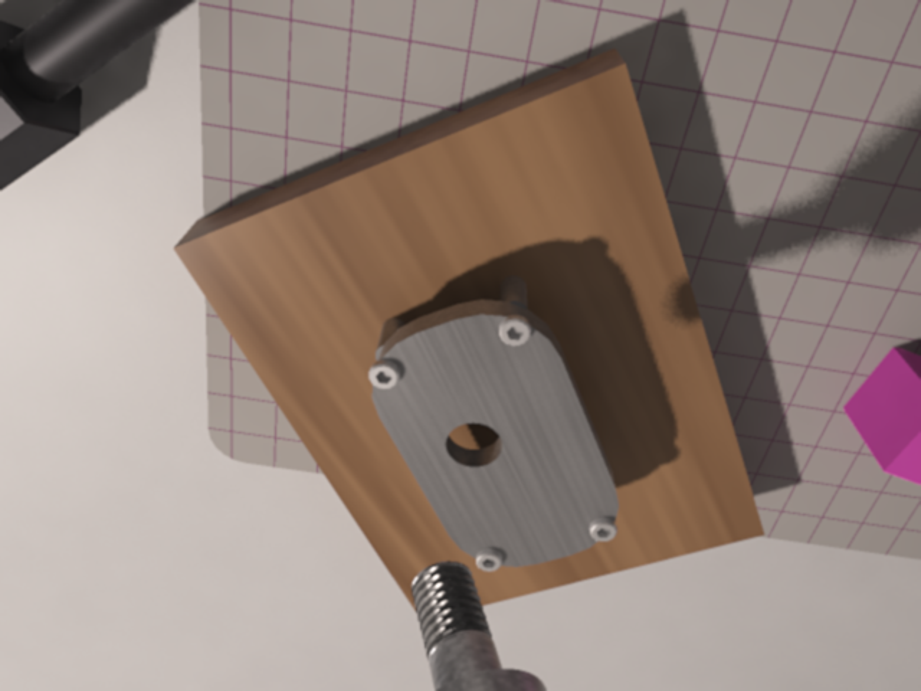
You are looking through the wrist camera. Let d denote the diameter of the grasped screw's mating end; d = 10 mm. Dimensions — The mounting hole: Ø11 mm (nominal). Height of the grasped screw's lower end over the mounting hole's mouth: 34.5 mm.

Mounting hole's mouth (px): (473, 445)
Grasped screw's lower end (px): (441, 581)
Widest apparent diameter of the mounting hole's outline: 57 px
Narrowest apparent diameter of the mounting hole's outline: 44 px
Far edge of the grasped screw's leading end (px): (440, 602)
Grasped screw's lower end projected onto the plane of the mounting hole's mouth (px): (452, 440)
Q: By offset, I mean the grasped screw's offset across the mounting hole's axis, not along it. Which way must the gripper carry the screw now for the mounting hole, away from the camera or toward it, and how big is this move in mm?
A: Away from the camera, 0.9 mm.
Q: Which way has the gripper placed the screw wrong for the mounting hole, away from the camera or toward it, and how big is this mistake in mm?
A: Toward the camera, 0.9 mm.
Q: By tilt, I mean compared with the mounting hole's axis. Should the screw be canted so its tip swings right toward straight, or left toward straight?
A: Right
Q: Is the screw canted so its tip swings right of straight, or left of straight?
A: Left
